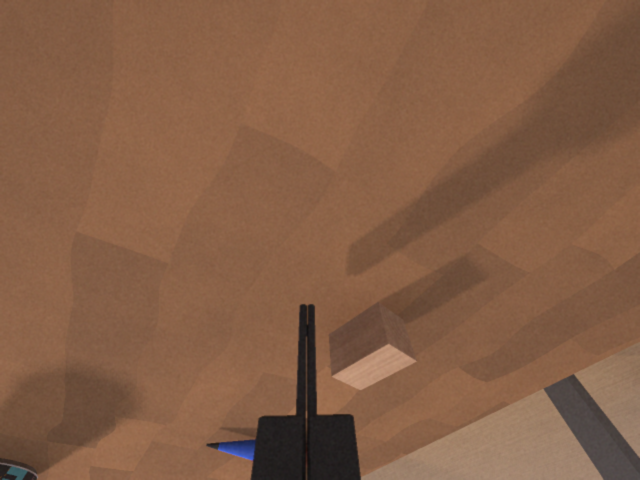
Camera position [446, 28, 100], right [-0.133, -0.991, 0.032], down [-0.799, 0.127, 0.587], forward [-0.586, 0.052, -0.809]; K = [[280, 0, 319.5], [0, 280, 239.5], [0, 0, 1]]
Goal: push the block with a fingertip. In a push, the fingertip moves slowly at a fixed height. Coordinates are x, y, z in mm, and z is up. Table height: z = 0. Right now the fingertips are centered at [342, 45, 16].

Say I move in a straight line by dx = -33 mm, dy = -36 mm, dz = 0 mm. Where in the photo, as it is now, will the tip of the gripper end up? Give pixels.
[385, 348]

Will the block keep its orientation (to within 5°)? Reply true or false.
false

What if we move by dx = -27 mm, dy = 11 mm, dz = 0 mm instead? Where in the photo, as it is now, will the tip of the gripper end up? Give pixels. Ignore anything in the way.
[295, 351]
